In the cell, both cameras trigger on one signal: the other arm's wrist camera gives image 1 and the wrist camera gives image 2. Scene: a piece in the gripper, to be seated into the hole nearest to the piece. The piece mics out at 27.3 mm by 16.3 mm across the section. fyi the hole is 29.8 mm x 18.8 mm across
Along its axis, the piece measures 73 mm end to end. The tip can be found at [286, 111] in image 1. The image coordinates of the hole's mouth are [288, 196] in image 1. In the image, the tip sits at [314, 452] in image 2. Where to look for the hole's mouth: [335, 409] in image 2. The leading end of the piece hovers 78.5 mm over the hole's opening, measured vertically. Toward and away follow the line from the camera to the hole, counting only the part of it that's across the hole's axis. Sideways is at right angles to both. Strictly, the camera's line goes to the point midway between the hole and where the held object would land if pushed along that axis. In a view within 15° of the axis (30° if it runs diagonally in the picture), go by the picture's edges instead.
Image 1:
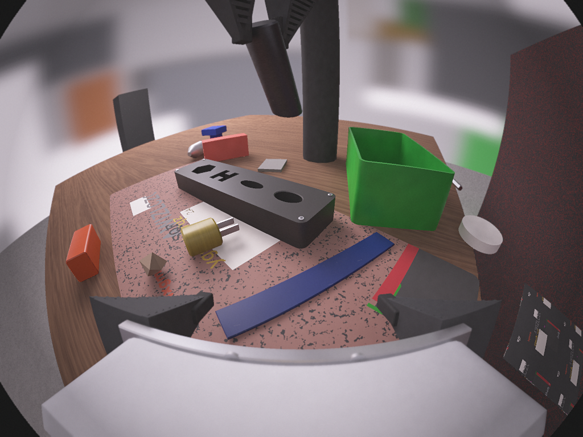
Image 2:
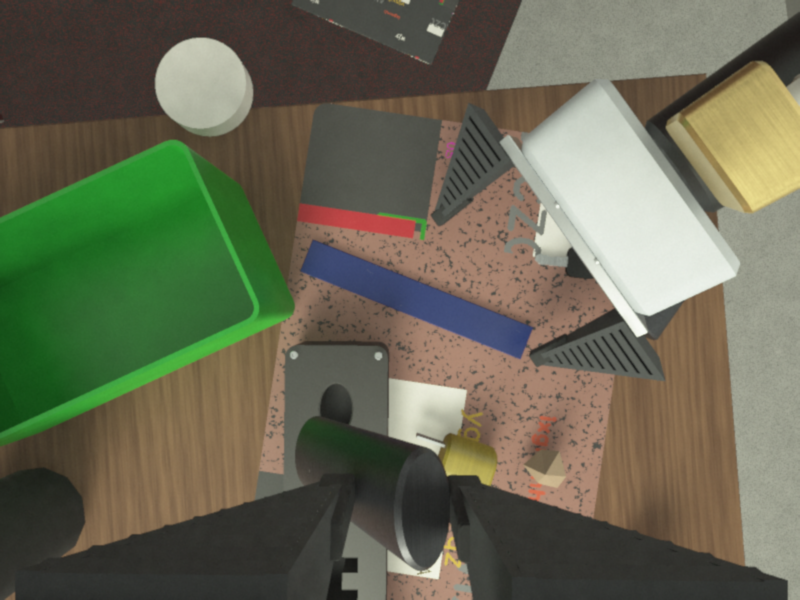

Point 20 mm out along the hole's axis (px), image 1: [287, 176]
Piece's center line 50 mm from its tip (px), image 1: [268, 54]
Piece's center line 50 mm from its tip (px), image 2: [378, 484]
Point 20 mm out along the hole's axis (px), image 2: [329, 419]
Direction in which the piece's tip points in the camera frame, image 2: [-0.54, 0.14, 0.83]
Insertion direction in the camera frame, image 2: [0.01, 0.01, 1.00]
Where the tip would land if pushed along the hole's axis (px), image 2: [344, 401]
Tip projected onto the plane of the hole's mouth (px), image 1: [289, 199]
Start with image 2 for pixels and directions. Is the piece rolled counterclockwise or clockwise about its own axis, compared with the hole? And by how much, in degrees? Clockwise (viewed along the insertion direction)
0°
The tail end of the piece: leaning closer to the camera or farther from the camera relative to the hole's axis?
Closer
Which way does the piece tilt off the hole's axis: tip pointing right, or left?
Left
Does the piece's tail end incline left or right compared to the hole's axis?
Right
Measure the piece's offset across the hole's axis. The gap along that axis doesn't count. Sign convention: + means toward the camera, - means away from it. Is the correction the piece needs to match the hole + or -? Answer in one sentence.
The correction is -.
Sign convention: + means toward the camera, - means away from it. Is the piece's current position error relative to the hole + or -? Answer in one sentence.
The error is +.
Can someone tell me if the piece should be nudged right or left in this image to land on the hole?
It should be nudged left.
